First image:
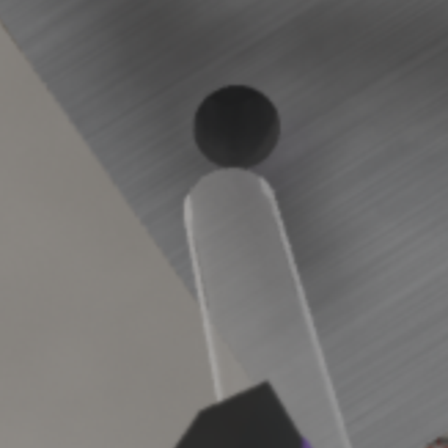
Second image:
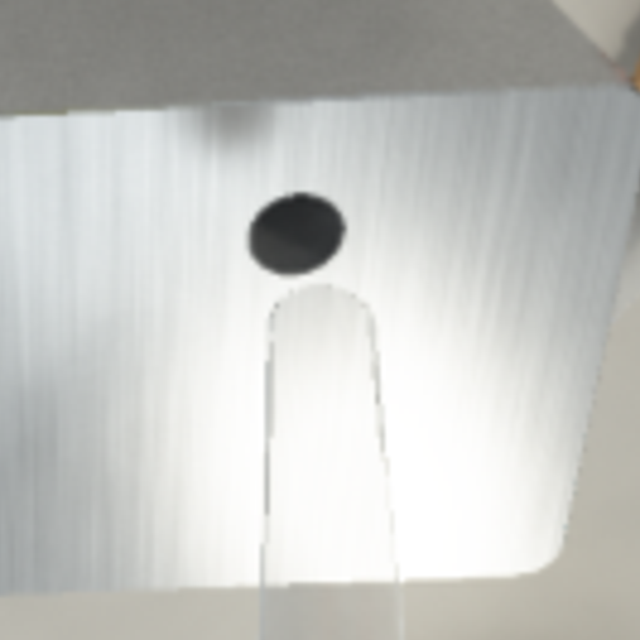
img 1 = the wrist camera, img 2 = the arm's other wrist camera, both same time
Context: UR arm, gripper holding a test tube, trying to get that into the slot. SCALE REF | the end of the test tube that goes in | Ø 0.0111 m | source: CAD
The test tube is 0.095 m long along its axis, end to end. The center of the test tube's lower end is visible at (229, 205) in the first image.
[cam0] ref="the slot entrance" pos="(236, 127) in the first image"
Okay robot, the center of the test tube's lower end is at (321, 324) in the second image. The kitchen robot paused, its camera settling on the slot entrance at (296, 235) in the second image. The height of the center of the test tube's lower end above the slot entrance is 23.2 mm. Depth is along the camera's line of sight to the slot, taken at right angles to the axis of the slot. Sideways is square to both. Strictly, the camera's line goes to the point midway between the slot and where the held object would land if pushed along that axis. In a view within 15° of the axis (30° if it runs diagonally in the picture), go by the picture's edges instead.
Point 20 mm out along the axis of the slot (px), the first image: (240, 164)
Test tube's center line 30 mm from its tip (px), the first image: (261, 338)
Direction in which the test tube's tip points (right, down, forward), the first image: [-0.21, -0.42, 0.88]
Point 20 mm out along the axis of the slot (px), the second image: (337, 333)
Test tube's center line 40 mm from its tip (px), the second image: (329, 595)
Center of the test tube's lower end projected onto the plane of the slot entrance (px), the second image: (274, 211)
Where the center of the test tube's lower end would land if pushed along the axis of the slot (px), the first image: (225, 158)

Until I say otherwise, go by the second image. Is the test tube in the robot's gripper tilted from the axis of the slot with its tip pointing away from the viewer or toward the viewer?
Away

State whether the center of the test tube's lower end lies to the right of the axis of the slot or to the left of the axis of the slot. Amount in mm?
Left, 1.2 mm

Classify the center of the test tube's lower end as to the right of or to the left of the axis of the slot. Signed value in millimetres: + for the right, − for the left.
-1.2

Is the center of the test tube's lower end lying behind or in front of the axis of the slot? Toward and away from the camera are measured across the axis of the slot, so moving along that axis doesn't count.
In front

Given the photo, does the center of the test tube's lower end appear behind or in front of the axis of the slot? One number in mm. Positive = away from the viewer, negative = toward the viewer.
-4.4

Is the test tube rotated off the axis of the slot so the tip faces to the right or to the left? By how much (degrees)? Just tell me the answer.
Right, 11°

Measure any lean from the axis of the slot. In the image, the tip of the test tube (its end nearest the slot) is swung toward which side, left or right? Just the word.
right
